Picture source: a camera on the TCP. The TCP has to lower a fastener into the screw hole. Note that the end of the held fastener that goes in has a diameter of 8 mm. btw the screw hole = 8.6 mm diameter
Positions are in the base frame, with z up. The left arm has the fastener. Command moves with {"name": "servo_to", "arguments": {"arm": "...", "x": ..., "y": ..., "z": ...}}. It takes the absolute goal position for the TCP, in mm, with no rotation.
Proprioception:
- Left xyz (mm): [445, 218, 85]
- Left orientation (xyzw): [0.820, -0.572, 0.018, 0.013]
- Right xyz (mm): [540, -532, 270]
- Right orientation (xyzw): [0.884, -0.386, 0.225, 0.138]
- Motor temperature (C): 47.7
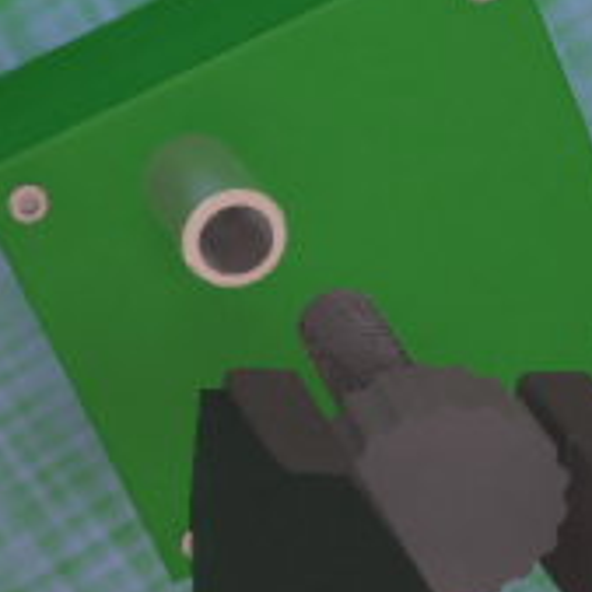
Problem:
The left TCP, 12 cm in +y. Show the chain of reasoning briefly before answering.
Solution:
Now at [445, 218, 85]
Move by [0, 120, 0]
x: 445 + 0 = 445
y: 218 + 120 = 338
z: 85 + 0 = 85
Answer: {"name": "servo_to", "arguments": {"arm": "left", "x": 445, "y": 338, "z": 85}}
